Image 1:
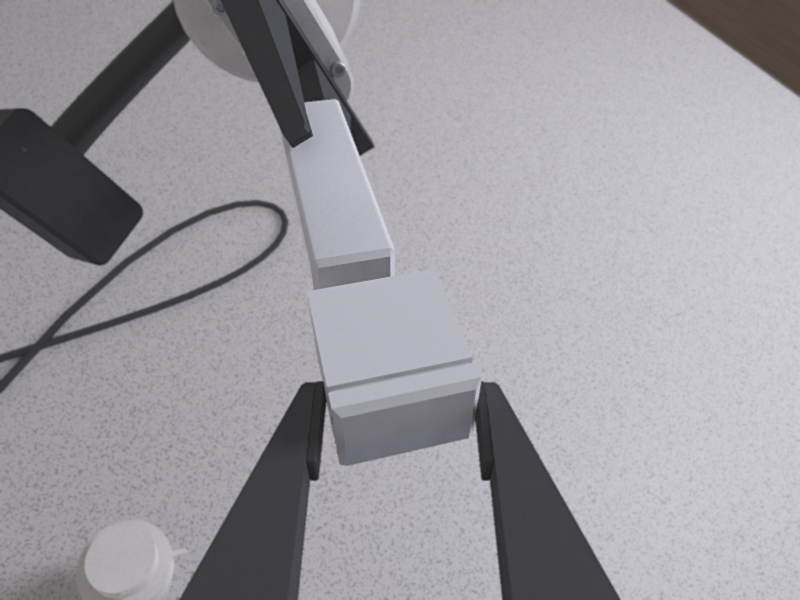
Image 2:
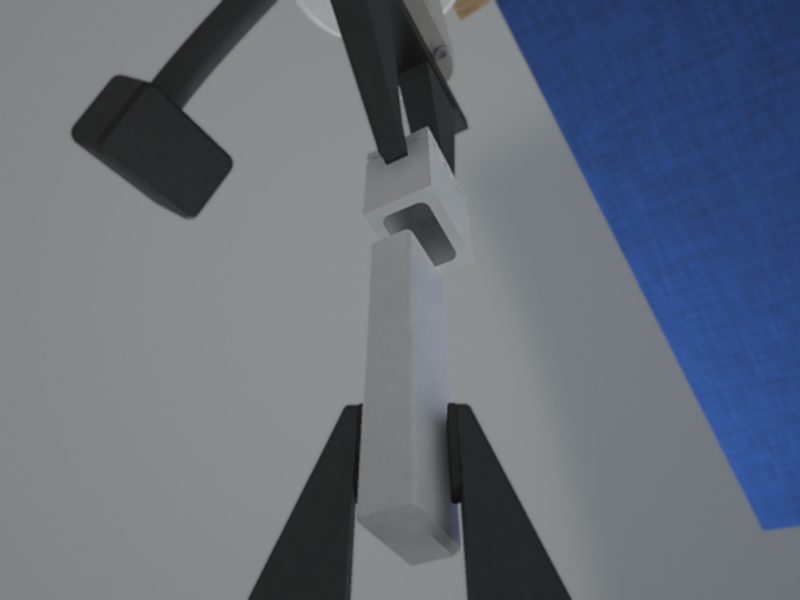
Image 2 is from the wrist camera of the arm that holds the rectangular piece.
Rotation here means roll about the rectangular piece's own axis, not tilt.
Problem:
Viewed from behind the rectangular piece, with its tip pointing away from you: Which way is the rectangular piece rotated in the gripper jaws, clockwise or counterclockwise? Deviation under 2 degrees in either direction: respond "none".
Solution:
counterclockwise
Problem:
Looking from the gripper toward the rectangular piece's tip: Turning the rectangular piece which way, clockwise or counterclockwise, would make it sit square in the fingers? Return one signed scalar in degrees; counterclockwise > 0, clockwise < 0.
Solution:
-27
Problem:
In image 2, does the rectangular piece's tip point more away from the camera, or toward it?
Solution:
away
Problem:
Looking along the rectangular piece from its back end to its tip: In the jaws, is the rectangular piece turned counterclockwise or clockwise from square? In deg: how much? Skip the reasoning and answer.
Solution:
27 degrees counterclockwise
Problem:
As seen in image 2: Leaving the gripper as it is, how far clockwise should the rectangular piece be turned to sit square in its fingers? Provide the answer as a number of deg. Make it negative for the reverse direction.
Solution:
27
